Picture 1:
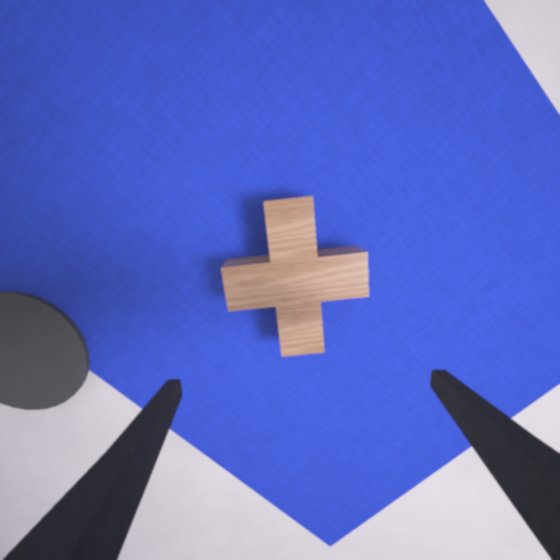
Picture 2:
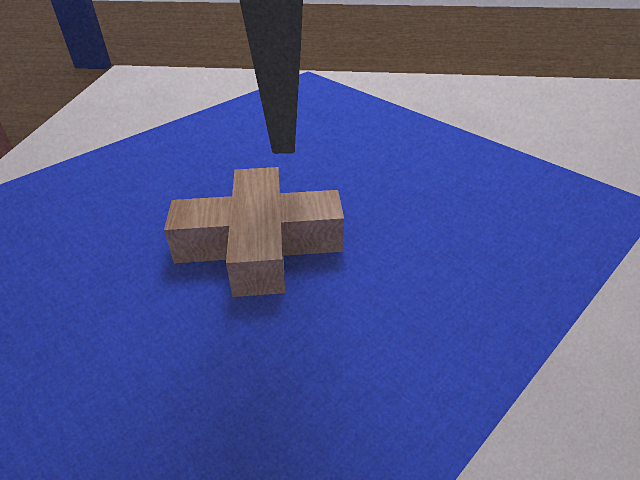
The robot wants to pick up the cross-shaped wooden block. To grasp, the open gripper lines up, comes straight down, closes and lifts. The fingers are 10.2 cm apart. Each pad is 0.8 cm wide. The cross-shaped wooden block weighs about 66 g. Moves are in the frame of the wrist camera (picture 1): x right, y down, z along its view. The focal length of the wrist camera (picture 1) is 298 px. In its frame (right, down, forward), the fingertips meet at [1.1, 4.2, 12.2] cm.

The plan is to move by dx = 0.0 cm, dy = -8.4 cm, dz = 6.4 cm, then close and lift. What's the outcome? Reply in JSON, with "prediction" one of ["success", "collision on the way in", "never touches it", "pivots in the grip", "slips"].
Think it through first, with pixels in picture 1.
Open fingertips: [214, 215] and [378, 209]
Their height above the table: 0.8 cm
Way in: clear.
The fingers overlap it by 1.7 cm from their tips.
Width at the pads: 2.7 cm
Once gripped, the pads press on it head-on.
Weight: about 66 g
Center of mass: [294, 277], 4.1 cm horizontally from the middle of where it's gripped
The pads can hold that.
Answer: {"prediction": "success"}

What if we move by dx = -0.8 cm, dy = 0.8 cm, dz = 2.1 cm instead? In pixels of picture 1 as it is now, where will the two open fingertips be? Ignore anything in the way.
[179, 387] and [392, 379]

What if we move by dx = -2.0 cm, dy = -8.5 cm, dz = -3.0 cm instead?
[83, 142] and [414, 132]

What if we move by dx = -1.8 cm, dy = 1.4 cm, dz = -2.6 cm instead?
[98, 459] and [414, 447]

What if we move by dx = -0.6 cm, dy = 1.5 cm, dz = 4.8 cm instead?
[198, 382] and [376, 376]
